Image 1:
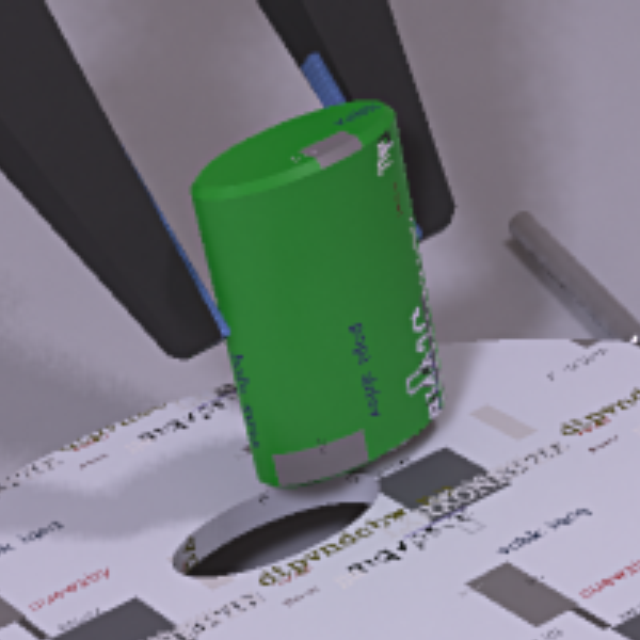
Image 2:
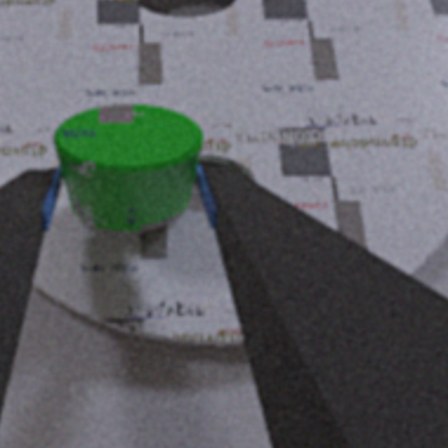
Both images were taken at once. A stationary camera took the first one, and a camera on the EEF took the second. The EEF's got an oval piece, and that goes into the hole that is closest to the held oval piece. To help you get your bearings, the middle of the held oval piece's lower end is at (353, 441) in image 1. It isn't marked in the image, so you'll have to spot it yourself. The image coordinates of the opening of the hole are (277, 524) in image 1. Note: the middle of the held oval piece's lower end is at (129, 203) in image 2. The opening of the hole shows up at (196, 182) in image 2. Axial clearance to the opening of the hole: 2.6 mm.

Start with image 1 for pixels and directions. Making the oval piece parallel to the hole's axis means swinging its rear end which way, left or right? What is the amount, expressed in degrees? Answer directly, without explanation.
3° right
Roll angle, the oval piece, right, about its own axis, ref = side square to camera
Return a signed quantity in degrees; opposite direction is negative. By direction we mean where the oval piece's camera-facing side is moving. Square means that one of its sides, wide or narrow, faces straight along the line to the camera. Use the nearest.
31
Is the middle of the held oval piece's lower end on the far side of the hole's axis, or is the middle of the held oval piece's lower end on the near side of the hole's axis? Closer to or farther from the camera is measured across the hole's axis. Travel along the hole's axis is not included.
far side
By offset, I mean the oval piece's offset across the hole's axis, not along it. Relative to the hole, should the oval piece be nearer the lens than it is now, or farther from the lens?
Nearer
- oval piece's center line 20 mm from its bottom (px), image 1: (329, 322)
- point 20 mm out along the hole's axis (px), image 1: (256, 402)
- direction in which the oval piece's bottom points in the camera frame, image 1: [0.16, 0.78, 0.60]
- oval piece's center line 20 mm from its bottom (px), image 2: (129, 179)
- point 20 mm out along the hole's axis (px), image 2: (199, 155)
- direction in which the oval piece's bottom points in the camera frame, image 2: [-0.01, 0.43, 0.90]
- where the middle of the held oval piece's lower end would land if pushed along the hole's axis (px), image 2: (129, 206)
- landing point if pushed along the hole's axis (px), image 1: (355, 456)
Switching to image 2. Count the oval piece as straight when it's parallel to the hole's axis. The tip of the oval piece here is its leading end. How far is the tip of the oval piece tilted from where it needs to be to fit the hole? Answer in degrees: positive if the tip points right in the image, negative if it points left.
-3°
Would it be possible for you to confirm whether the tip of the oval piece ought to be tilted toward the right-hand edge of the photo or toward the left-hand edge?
It ought to be tilted toward the right-hand edge.
